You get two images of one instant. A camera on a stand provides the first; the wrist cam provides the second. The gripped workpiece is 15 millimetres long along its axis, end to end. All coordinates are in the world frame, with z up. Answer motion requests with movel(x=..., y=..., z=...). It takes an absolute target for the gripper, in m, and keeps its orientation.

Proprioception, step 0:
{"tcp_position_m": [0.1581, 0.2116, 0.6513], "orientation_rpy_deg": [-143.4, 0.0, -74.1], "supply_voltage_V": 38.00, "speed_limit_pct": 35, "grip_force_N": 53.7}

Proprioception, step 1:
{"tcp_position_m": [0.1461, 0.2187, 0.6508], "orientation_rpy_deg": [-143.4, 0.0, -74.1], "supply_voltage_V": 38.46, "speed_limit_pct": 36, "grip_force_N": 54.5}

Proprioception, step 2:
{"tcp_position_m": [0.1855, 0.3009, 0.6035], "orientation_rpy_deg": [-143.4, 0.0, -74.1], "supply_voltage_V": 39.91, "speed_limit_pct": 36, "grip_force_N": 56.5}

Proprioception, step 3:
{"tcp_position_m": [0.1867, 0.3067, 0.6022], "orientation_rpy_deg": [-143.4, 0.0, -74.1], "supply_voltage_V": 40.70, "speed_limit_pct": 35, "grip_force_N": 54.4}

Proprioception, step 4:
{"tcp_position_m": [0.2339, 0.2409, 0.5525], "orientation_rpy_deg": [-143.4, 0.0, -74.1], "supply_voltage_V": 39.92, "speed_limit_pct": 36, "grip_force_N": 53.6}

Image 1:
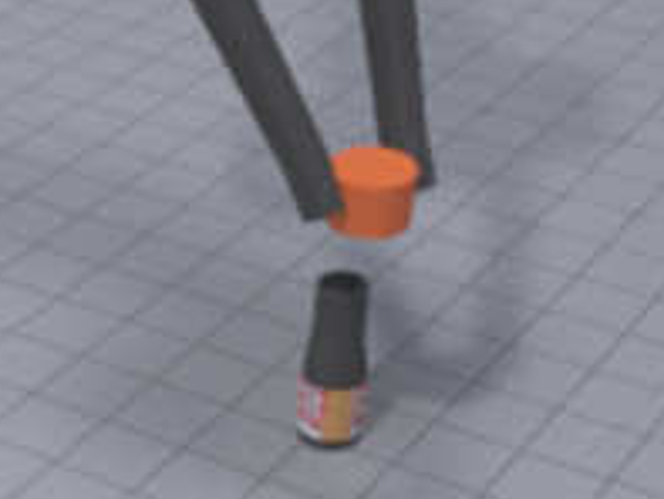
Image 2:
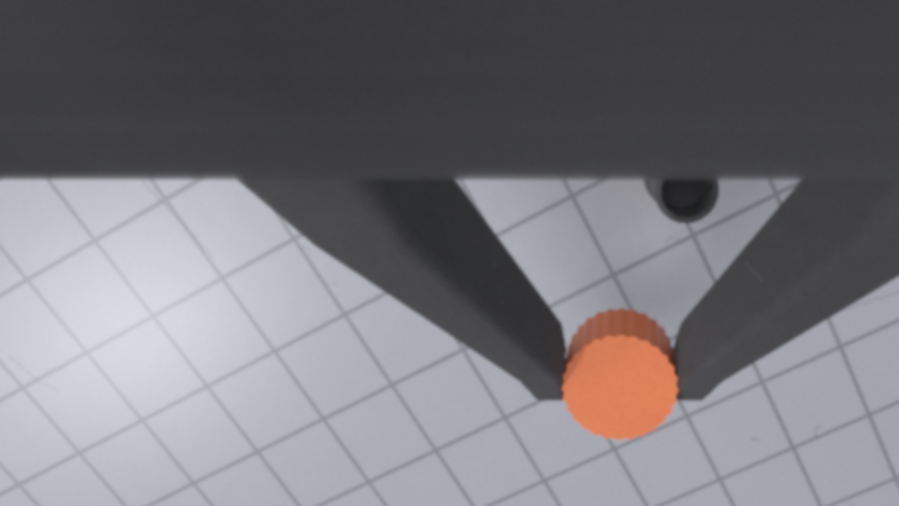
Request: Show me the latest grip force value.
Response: 53.6 N
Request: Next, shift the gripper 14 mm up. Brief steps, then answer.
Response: Now at [0.2339, 0.2409, 0.5525]
Move by [0.0000, 0.0000, 0.0140]
x: 0.2339 + 0.0000 = 0.2339
y: 0.2409 + 0.0000 = 0.2409
z: 0.5525 + 0.0140 = 0.5665
Final answer: movel(x=0.2339, y=0.2409, z=0.5665)
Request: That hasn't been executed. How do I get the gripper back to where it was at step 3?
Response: movel(x=0.1867, y=0.3067, z=0.6022)
